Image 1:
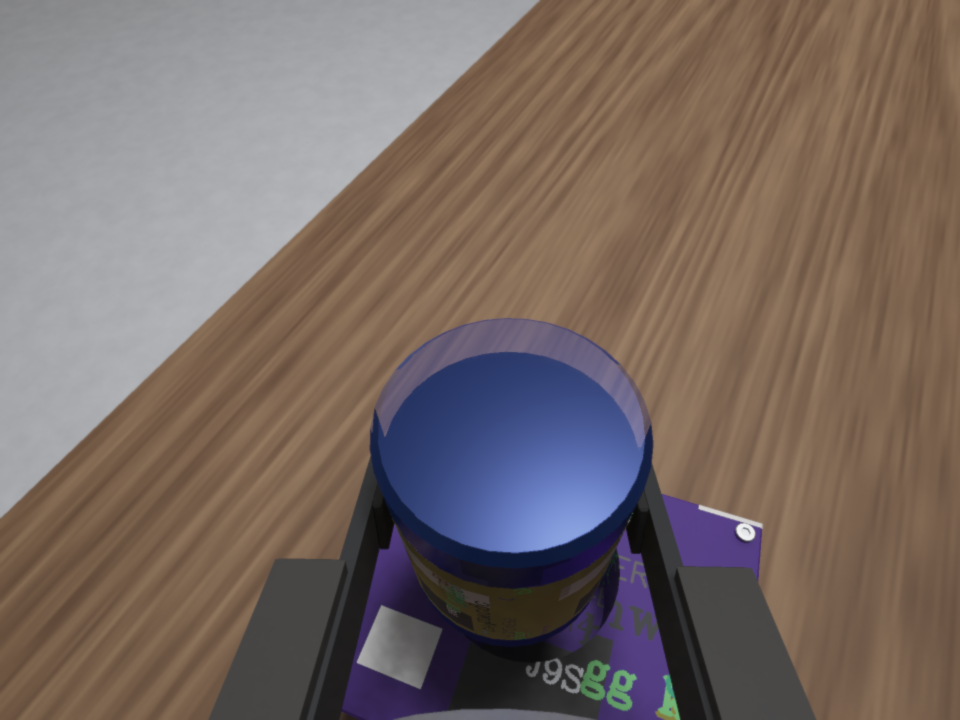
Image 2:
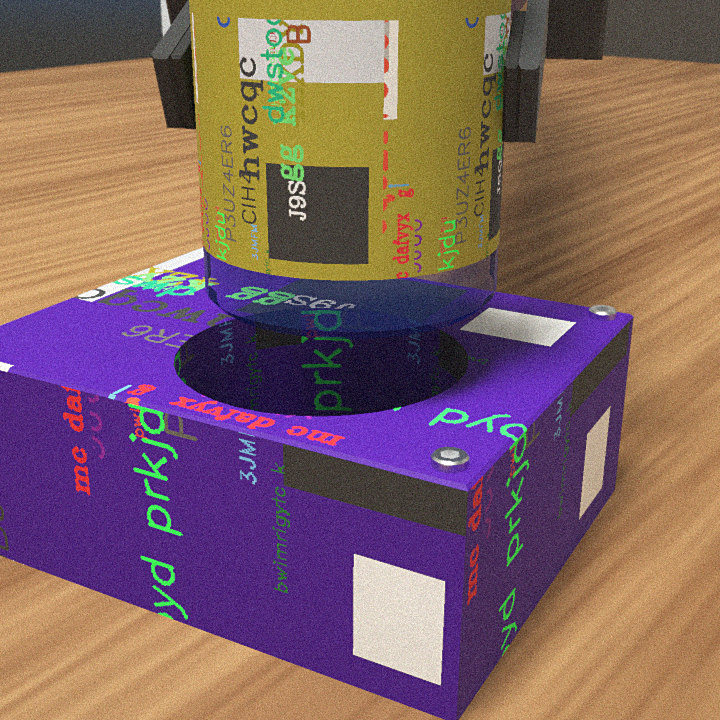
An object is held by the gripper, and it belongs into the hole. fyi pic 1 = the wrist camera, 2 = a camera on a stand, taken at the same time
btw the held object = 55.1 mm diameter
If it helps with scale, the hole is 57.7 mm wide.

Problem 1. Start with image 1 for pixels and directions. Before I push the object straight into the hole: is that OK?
Not yet. Shift the object 6 mm to the right. Then slide it straight in.

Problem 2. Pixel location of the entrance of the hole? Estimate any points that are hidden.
(526, 559)

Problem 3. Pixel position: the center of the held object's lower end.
(507, 545)

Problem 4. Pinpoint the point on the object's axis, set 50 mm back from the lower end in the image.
(509, 471)

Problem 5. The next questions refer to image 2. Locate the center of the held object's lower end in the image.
(351, 292)

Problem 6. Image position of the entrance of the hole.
(321, 355)

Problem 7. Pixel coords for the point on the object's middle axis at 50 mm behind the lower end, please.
(350, 18)

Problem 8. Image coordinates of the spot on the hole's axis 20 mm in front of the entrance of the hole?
(321, 257)

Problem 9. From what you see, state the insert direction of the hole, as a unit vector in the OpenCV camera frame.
[-0.01, 0.93, 0.37]

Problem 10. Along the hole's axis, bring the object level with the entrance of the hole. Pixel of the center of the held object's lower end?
(350, 357)

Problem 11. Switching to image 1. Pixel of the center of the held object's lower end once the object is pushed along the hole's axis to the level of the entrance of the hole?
(507, 559)
